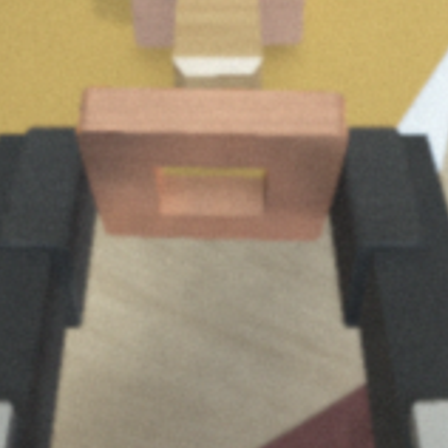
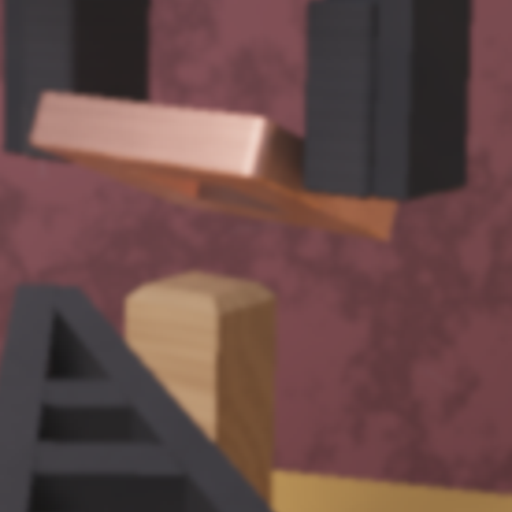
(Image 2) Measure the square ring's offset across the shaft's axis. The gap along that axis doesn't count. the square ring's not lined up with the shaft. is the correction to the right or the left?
to the left
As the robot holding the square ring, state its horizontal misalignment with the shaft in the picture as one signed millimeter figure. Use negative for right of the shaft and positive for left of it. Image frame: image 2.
-1.0 mm
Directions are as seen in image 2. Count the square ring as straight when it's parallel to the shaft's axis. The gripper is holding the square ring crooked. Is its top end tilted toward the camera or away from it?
away
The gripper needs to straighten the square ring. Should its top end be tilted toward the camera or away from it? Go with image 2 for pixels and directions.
toward
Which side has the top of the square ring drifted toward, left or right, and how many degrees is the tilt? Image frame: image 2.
Right, 12.5°
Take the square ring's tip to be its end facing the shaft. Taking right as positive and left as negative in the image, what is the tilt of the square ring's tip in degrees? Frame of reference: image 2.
-12.5°
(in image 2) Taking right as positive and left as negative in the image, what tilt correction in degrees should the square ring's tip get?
12.5°
